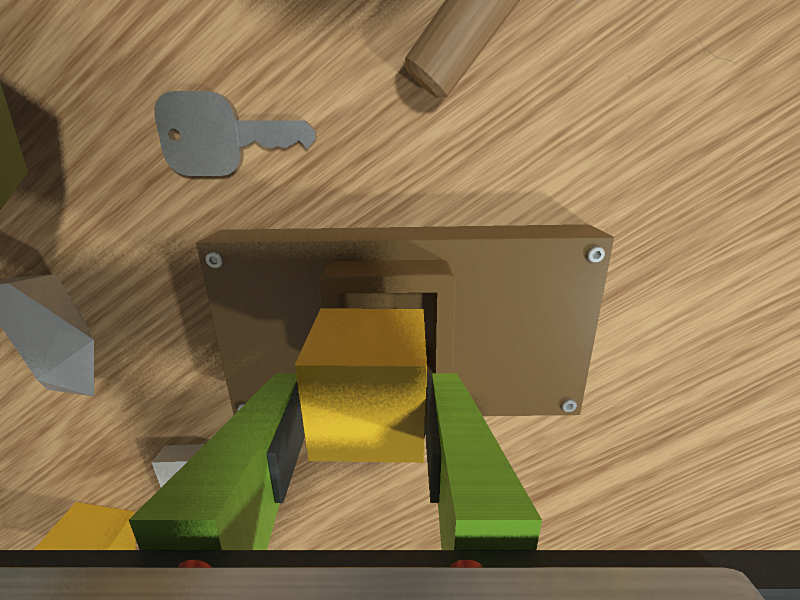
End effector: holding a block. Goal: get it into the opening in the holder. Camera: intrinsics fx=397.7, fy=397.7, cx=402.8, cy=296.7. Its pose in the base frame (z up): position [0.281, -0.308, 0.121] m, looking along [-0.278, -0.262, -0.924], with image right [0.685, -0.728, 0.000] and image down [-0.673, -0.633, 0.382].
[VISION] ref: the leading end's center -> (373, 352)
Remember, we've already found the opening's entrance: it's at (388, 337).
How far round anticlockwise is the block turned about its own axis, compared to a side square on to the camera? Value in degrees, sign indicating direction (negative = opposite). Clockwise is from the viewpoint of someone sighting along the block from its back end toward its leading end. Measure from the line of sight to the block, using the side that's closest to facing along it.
9

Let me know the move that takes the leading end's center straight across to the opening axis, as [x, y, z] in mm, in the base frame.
[2.9, -2.9, 0.0]

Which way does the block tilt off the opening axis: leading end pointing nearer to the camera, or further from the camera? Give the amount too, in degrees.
nearer, 3°

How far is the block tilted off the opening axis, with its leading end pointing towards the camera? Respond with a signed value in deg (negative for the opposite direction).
3

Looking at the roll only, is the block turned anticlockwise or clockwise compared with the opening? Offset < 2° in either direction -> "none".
none

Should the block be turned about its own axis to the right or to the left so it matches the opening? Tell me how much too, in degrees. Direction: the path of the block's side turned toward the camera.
left, 1°

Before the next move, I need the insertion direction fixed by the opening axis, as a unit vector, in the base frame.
[0.00, 0.00, -1.00]

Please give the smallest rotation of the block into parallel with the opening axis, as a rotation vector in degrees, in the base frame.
[-1, 3, 0]

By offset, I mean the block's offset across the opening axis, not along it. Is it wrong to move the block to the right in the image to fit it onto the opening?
No

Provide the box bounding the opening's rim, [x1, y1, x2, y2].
[337, 292, 437, 378]

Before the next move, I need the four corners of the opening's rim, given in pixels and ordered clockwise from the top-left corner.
(337, 293), (437, 292), (435, 377), (344, 378)

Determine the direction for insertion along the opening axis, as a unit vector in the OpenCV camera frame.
[0.00, -0.38, 0.92]

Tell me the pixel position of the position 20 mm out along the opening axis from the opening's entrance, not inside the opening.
(386, 372)

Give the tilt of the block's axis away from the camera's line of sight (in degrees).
33°
